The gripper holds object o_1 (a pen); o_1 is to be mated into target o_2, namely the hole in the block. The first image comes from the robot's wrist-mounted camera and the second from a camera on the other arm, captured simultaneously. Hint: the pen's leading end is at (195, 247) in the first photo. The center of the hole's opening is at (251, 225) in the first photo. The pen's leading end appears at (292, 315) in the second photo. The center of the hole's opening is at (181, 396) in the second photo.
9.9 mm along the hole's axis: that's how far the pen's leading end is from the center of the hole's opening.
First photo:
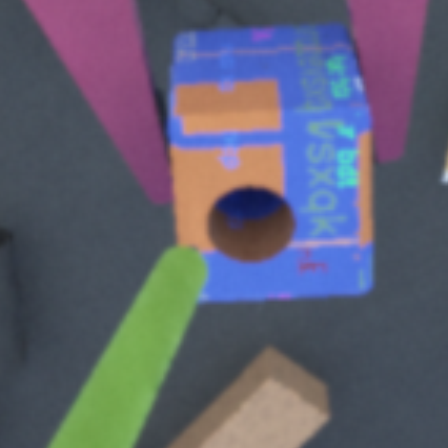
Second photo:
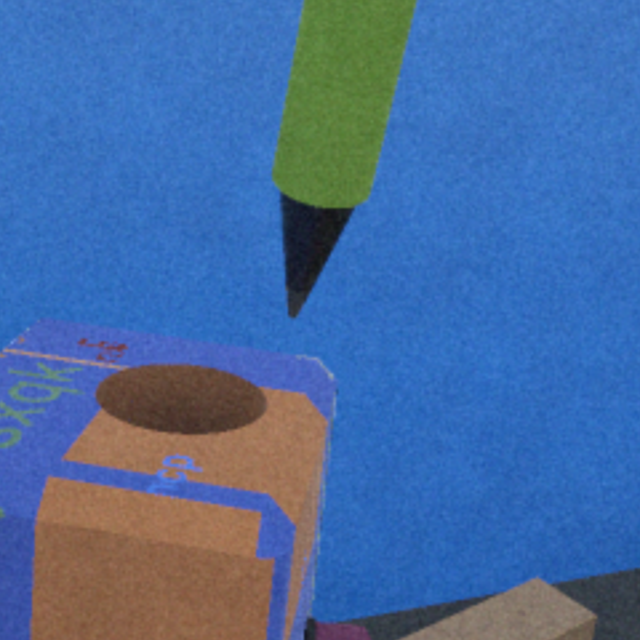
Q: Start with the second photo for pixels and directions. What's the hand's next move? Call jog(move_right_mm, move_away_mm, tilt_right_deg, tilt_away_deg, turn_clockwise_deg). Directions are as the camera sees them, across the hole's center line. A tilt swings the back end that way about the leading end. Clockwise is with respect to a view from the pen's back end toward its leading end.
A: jog(-9.1, 3.5, -4, 16, 0)
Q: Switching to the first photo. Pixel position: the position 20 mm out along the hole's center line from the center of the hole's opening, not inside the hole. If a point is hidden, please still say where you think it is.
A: (254, 287)
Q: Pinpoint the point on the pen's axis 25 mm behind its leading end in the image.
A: (171, 293)
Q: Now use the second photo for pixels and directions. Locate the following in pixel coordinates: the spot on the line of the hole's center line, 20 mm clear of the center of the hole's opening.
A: (198, 182)
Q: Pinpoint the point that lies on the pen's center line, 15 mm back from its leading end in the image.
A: (325, 162)
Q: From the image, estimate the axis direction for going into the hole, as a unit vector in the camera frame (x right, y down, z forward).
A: [-0.09, 0.96, 0.26]
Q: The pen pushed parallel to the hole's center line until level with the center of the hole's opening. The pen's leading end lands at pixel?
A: (281, 421)
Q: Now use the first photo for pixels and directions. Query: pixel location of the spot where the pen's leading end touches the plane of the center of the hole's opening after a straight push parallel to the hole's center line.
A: (195, 218)
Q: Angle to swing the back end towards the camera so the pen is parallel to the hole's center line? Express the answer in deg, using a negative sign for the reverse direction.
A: -15
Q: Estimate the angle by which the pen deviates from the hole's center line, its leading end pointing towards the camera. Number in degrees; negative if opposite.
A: -15
